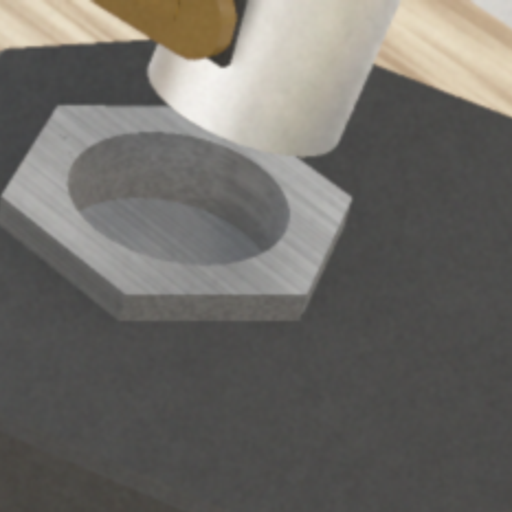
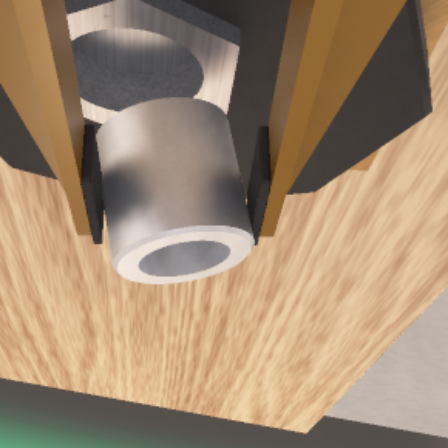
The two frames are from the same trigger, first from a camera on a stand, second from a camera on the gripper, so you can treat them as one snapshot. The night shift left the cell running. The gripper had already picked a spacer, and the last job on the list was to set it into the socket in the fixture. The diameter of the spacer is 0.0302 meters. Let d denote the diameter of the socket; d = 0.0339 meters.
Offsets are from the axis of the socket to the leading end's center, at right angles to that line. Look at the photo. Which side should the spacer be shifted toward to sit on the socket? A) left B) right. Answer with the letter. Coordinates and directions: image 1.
A
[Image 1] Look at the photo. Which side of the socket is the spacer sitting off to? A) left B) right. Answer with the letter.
B
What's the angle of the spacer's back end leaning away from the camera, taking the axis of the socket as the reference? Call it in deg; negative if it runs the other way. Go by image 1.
9.9
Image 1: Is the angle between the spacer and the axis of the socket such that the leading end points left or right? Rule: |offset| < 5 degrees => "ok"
Left
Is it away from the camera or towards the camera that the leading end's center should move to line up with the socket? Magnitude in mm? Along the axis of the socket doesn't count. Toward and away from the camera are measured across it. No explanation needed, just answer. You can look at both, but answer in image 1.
Towards, 6.0 mm
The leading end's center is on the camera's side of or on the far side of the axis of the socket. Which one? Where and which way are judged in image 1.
Far side
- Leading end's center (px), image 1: (243, 103)
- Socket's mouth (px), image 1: (178, 196)
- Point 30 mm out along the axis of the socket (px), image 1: (219, 25)
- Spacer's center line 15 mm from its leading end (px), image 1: (281, 12)
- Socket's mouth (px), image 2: (130, 74)
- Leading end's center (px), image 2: (162, 134)
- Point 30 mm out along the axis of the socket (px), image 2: (117, 189)
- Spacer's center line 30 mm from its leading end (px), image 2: (184, 257)
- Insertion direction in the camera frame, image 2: [0.07, -0.90, 0.44]
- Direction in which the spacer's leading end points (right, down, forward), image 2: [-0.16, -0.90, 0.42]
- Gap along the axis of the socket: 14.7 mm
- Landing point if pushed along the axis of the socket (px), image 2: (166, 79)
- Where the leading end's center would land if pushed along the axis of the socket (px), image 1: (223, 184)
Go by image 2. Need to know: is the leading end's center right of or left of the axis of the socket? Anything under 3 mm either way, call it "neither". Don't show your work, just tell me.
Right
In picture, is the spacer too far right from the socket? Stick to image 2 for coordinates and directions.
Yes
